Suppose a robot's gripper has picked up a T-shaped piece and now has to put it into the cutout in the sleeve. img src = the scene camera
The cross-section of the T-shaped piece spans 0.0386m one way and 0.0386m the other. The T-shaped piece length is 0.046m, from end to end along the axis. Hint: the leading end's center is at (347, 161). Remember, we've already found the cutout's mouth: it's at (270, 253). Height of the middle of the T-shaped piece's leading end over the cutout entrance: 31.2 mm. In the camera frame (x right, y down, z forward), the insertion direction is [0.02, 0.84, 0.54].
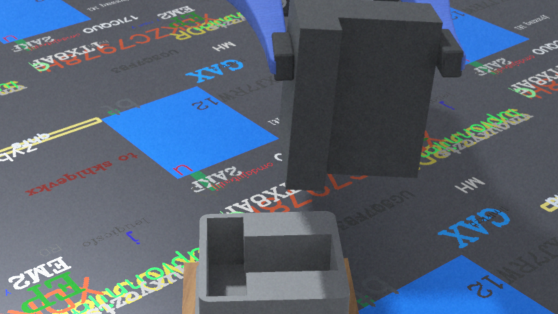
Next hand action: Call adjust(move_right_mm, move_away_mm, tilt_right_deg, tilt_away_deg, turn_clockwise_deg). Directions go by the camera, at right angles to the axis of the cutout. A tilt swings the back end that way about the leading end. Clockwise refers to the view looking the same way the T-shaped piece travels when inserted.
adjust(-22.1, -5.0, -4, -6, -1)
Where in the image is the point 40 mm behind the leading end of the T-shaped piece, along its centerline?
(363, 31)
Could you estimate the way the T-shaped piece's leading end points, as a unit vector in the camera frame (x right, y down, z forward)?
[-0.05, 0.88, 0.47]
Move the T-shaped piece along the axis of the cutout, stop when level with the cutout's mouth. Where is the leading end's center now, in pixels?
(342, 246)
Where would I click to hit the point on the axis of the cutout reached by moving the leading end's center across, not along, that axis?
(271, 168)
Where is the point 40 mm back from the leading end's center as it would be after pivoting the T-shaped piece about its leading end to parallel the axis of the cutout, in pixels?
(354, 35)
